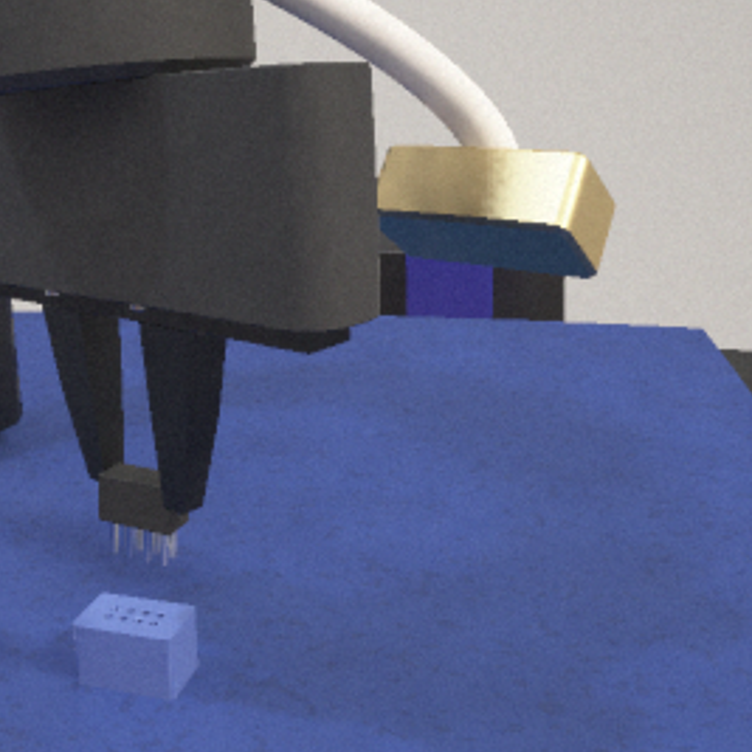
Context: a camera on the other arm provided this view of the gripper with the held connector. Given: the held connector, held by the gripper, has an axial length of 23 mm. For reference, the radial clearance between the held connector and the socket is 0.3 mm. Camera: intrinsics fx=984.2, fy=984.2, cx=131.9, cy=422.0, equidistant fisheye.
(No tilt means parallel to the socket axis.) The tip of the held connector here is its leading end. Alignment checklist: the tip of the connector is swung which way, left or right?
left
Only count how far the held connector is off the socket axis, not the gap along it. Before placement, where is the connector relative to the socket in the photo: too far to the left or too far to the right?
It's too far to the right.
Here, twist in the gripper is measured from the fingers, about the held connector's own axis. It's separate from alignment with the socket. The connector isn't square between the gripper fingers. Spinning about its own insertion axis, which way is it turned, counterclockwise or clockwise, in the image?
counterclockwise
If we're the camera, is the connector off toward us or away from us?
toward us
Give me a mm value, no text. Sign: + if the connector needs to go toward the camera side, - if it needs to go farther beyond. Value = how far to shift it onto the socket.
-22
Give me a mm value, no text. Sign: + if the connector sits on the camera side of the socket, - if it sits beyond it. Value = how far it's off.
22
